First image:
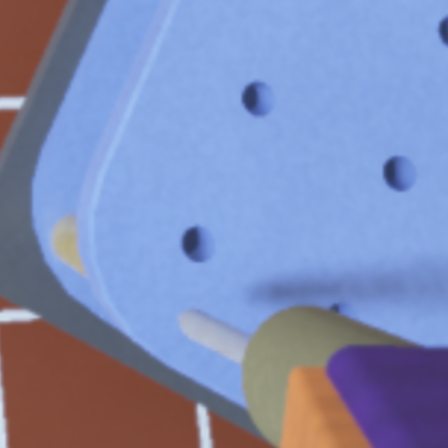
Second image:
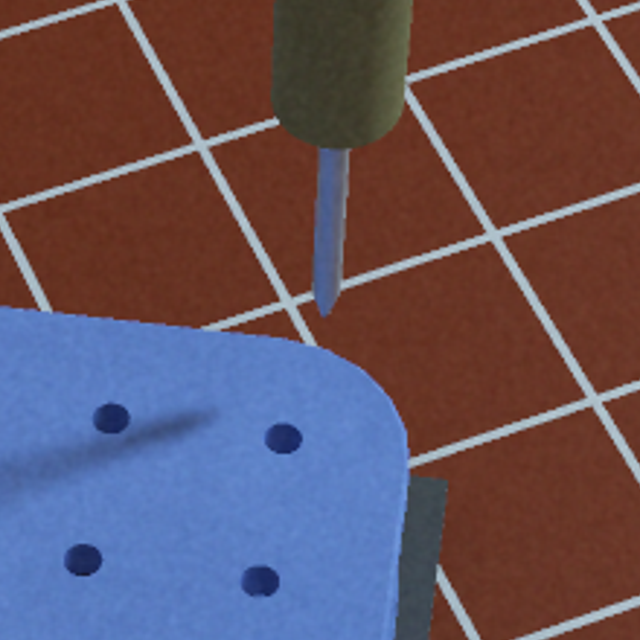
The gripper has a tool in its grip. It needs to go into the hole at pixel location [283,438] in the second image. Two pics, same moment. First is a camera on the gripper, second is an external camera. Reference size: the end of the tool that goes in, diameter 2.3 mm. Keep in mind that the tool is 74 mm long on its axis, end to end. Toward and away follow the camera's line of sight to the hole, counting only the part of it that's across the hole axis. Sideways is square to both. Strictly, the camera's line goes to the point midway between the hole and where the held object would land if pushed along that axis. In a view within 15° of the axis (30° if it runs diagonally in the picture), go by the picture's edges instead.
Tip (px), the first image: (179, 316)
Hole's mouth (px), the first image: (198, 244)
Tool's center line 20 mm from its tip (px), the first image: (274, 363)
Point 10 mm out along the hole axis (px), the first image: (239, 263)
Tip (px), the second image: (324, 316)
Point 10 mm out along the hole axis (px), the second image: (285, 361)
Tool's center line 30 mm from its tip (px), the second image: (339, 64)
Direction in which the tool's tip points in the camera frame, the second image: [0.03, 0.55, 0.83]
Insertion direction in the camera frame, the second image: [0.03, 0.58, 0.81]
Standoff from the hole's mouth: 0.85 cm
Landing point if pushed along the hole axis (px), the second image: (321, 382)
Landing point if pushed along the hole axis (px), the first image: (147, 296)
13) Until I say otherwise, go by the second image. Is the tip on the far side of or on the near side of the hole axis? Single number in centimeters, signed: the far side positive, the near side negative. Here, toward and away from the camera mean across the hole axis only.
+0.58
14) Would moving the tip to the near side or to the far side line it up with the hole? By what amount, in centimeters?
Near side, 0.58 cm
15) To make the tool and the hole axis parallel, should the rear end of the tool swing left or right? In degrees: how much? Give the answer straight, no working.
0 degrees
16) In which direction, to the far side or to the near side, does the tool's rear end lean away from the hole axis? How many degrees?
Near side, 2 degrees
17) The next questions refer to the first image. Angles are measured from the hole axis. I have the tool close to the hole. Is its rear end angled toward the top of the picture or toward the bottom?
Top
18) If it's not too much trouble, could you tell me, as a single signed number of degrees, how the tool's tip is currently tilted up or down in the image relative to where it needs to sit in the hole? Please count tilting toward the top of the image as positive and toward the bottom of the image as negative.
-2°
